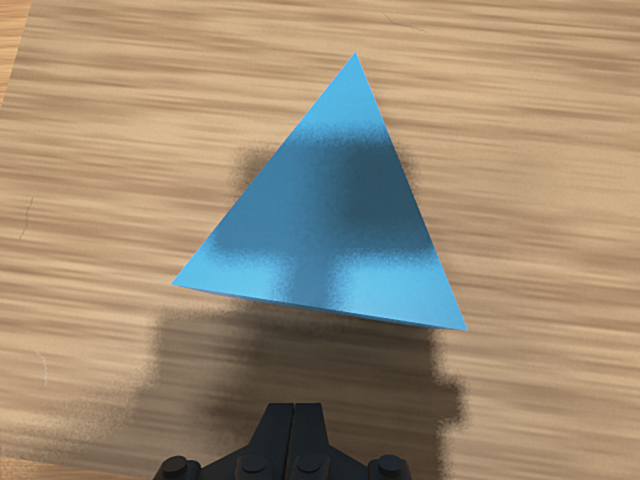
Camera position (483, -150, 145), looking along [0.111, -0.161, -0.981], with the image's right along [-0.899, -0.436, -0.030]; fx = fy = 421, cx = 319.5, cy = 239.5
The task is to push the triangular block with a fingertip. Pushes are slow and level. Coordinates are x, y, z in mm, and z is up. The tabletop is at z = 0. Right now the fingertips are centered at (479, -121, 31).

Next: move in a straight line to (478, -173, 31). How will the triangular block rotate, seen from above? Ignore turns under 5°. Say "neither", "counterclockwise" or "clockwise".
counterclockwise

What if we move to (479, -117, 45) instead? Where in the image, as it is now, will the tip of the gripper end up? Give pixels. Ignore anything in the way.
(281, 468)
